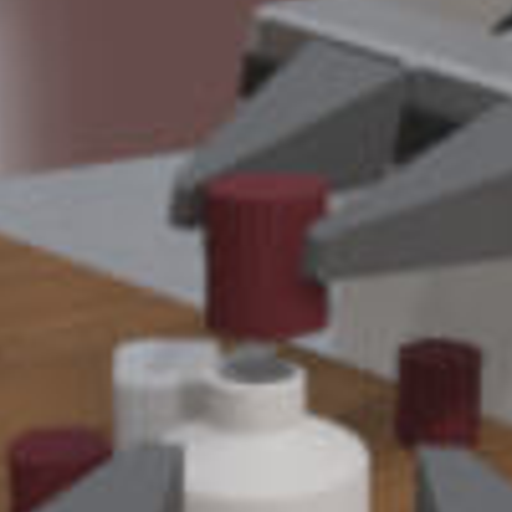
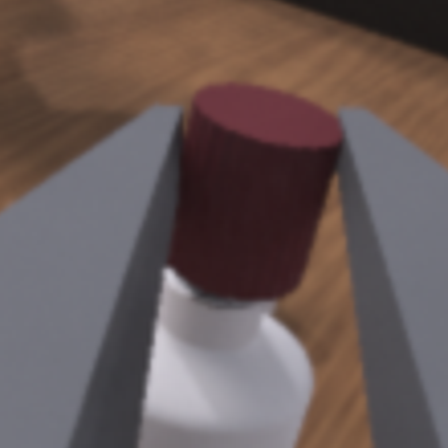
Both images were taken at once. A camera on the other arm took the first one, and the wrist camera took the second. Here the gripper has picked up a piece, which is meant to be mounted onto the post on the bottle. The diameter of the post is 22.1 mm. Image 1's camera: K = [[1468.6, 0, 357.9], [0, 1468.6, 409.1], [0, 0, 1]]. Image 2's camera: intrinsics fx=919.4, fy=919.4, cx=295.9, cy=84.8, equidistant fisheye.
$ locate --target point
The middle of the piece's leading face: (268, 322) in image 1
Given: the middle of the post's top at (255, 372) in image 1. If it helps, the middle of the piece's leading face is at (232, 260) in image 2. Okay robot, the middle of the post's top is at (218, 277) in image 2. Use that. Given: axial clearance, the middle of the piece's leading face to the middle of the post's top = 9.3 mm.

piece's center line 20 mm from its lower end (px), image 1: (266, 236)
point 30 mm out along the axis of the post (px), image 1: (253, 241)
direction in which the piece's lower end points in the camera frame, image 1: [-0.01, 0.94, 0.35]
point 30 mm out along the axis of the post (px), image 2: (251, 146)
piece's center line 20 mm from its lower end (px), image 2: (255, 169)
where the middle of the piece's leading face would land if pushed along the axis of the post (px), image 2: (221, 300)
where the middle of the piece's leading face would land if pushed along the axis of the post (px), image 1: (268, 360)

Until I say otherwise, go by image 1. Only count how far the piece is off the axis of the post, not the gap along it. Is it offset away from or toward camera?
Away

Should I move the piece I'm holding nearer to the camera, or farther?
I should move it nearer.

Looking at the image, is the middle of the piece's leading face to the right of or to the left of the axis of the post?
right
